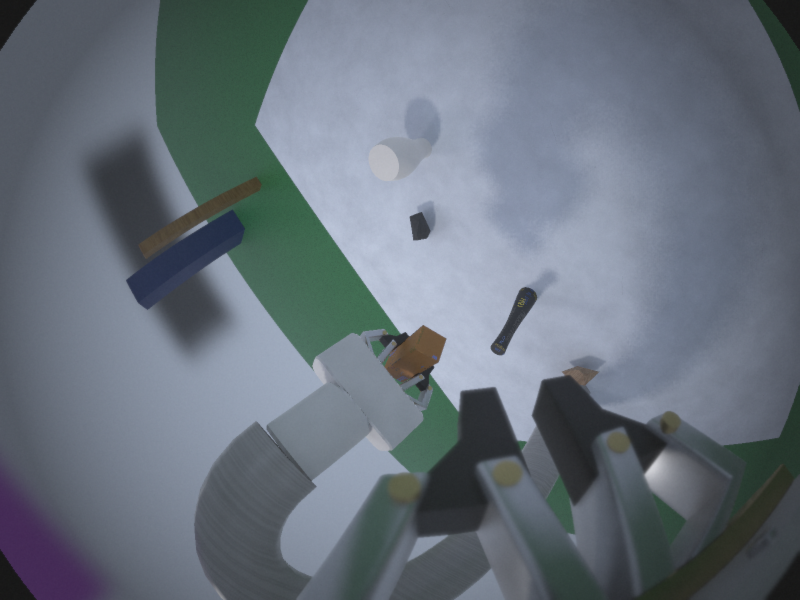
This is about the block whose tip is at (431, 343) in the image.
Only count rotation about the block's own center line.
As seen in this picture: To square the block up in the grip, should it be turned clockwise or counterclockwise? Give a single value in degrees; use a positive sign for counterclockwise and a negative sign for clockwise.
-25
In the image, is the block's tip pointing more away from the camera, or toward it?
toward
